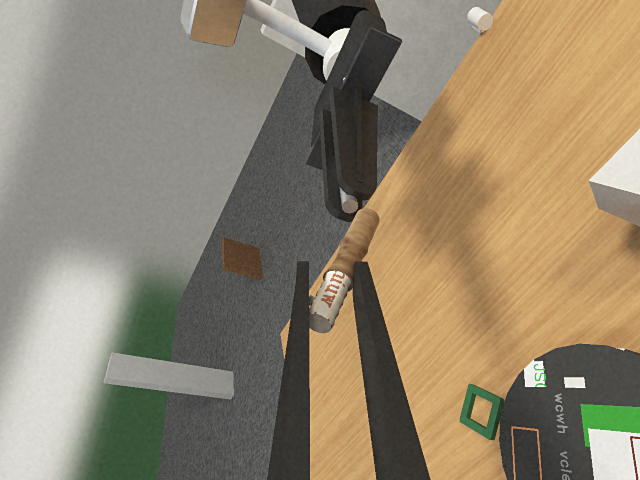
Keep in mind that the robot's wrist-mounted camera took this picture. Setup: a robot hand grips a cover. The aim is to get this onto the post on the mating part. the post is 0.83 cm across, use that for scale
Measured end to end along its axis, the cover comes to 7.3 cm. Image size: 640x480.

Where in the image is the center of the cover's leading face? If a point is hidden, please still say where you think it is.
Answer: [367, 218]

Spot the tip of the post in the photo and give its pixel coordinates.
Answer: [349, 206]

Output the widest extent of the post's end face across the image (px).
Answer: 16 px

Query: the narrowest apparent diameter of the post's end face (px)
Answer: 13 px

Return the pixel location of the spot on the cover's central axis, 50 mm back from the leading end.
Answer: [336, 283]

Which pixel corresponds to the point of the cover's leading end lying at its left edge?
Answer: [356, 217]

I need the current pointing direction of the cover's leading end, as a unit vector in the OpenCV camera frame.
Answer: [0.35, -0.60, 0.72]

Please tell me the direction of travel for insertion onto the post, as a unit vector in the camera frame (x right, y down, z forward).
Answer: [-0.02, -0.61, 0.79]

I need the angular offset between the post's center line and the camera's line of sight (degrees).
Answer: 33.2°

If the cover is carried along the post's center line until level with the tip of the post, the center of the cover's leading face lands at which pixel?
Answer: [366, 214]

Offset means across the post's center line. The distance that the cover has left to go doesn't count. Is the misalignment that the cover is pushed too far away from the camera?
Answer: Yes

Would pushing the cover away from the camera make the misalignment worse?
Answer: Yes

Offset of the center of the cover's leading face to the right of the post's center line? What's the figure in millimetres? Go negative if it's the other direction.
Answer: 8.1

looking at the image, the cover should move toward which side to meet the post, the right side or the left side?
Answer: the left side
